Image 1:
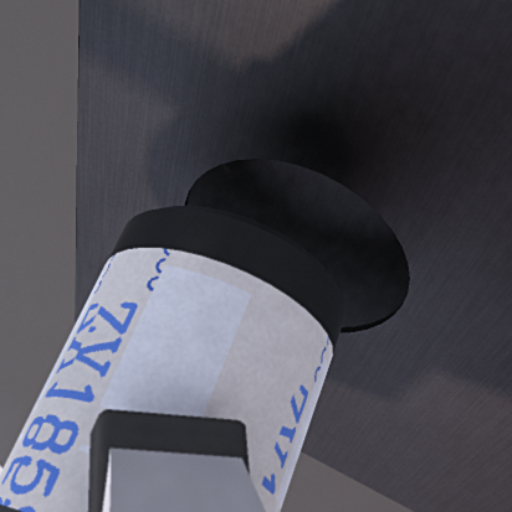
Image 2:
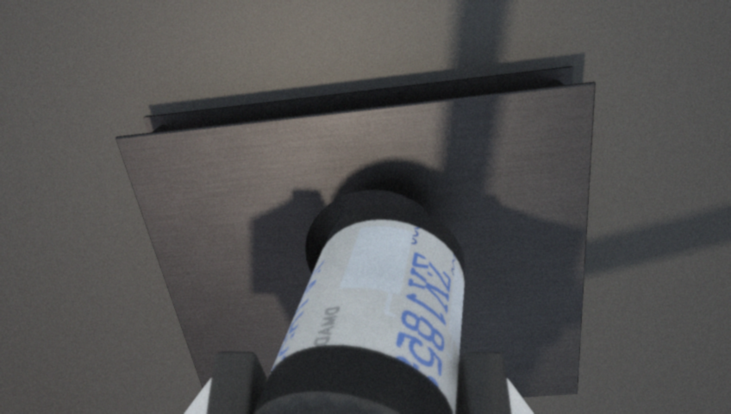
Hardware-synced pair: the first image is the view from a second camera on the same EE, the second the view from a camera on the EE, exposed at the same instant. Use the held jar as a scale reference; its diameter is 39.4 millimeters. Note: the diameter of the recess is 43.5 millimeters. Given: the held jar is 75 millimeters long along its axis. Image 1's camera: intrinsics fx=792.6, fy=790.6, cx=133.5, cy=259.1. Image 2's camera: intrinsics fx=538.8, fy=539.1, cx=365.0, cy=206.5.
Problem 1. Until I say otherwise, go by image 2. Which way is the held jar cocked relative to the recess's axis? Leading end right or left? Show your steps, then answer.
Leading end at (395, 258)
50 mm back along its center line: (358, 409)
If it were straight, that would be at (396, 390)
The difference has a component of 38.1 px left
At about 4.92 px/mm, that's 38.1 / 4.92 = 7.7 mm
Its rear end leans asin(7.7 / 50) = 9° that way, so its leading end points right
Answer: Right
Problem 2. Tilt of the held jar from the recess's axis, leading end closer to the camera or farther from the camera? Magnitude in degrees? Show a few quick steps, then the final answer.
Leading end at (395, 258)
50 mm back along its center line: (358, 409)
If it were straight, that would be at (396, 390)
The difference has a component of 23.5 px farther from the camera
At about 3.63 px/mm, that's 23.5 / 3.63 = 6.5 mm
Its rear end leans asin(6.5 / 50) = 7° that way, so its leading end points closer to the camera
Answer: 7 degrees closer
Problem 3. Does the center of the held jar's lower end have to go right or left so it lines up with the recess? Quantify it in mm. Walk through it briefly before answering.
Leading end at (395, 258), recess at (374, 253)
Gap along the axis ≈ 14.0 mm
Pushed straight in, it lands at (394, 234)
Its miss has a component of 19.9 px right
Scale that way ≈ 3.24 px/mm
Offset = 19.9 / 3.24 = 6.1 mm
Answer: 6.1 mm left
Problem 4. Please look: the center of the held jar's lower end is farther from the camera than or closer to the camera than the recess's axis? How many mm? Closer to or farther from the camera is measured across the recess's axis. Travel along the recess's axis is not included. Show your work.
Image 2: leading end at (395, 258), recess at (374, 253)
Image 1: leading end at (233, 269), recess at (289, 252)
Let g be the gap along the axis, d the offset away from image 2's camera, and s the offset to the right in image 2
s ≈ 6.1 mm
In image 2 it looks 1.1 mm out along the axis: 0.52 g + 0.85 d - 0.03 s = 1.1
In image 1 it looks 6.9 mm out along the axis: 0.78 g + 0.03 d - 0.62 s = 6.9
Solving: g = 14.0 mm, d = -7.0 mm
Answer: 7.0 mm closer
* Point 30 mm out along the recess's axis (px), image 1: (219, 378)
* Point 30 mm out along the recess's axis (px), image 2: (371, 312)
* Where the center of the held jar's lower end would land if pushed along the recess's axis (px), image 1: (266, 214)
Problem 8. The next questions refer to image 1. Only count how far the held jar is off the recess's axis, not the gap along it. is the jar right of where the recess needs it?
no
